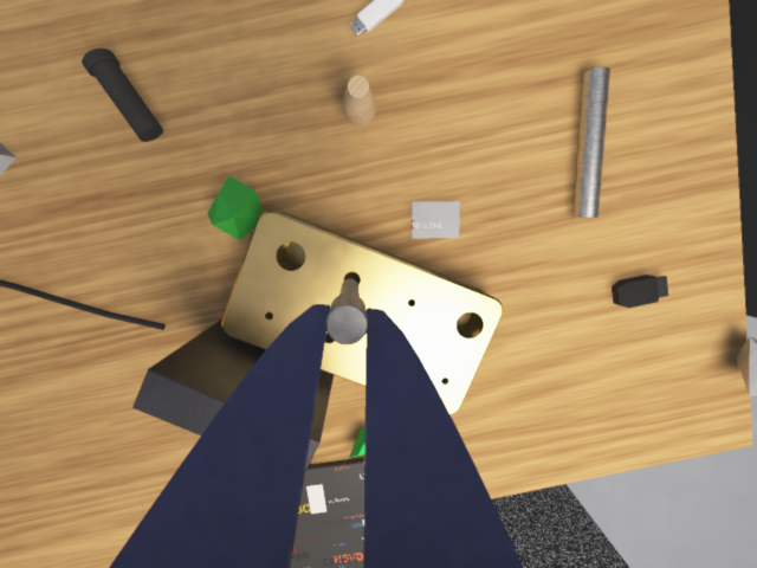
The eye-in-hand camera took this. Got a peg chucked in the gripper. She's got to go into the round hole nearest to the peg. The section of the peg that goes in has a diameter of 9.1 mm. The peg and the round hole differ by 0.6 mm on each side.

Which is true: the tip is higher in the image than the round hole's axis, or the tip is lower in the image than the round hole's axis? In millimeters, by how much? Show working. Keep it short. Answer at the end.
Tip at [350, 287], round hole at [352, 280]
Gap along the axis ≈ 32.3 mm
Pushed straight in, it lands at [352, 278]
Its miss has a component of 2.0 px up in the image
Scale that way ≈ 1.64 px/mm
Offset = 2.0 / 1.64 = 1.2 mm
So: Higher, 1.2 mm
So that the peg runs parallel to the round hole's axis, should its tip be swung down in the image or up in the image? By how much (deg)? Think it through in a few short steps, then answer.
Tip at [350, 287]
50 mm back along its center line: [348, 310]
If it were straight, that would be at [344, 310]
The difference has a component of 0.7 px up in the image
At about 2.57 px/mm, that's 0.7 / 2.57 = 0.3 mm
Its back end leans asin(0.3 / 50) = 0° that way
So: 0°
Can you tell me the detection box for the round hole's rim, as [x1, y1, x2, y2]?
[343, 271, 360, 288]
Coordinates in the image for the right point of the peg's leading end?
[358, 287]
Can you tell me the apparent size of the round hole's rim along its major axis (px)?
17 px
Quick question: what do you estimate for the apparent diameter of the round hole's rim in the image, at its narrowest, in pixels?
17 px
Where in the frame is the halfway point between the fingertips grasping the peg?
[348, 310]
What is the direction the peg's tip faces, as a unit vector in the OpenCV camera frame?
[-0.05, -0.14, 0.99]
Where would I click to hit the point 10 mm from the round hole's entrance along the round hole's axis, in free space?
[351, 282]
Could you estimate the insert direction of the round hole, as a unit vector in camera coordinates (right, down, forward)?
[-0.02, -0.15, 0.99]
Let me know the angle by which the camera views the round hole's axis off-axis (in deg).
9°
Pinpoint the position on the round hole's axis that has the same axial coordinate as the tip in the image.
[349, 289]
